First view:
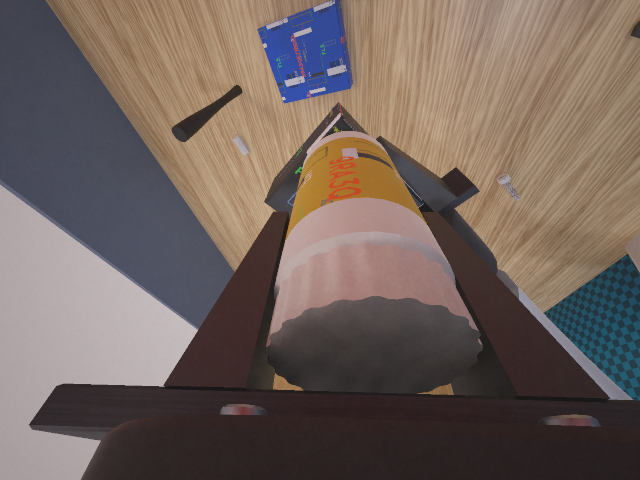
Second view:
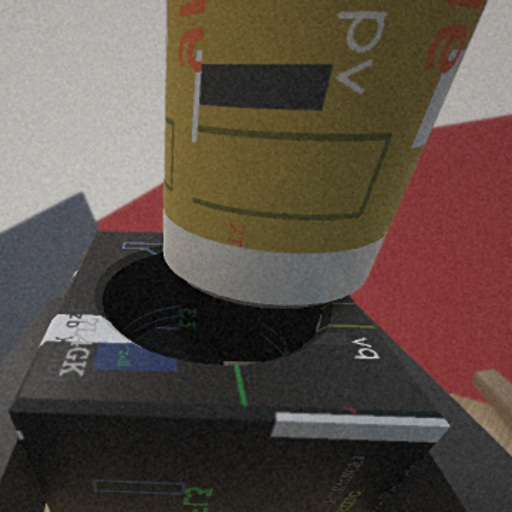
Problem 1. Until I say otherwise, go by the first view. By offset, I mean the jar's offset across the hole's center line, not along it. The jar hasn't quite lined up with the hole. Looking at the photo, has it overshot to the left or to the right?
It has overshot to the right.
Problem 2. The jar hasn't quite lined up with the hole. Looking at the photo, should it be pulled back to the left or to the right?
It should be pulled back to the left.
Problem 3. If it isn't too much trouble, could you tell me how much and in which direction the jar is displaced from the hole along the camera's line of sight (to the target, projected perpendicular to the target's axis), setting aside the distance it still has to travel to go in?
14.7 mm toward the camera
